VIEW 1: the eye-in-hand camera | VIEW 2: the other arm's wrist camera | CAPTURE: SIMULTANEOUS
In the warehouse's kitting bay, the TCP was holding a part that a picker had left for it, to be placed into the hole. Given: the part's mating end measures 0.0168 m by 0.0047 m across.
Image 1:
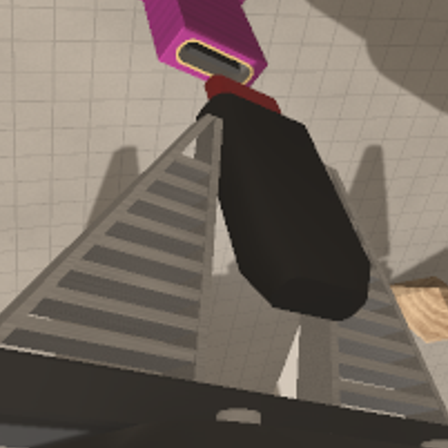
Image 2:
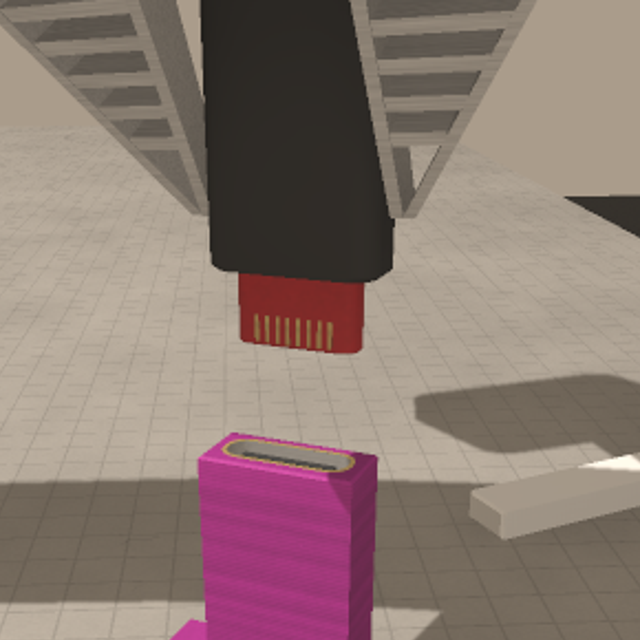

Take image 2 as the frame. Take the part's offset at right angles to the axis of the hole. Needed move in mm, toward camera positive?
3 mm

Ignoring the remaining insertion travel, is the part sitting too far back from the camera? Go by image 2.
Yes.

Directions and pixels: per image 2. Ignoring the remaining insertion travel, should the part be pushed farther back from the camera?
No.

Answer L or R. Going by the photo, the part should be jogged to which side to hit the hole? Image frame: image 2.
L

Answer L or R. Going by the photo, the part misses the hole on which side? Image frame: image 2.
R
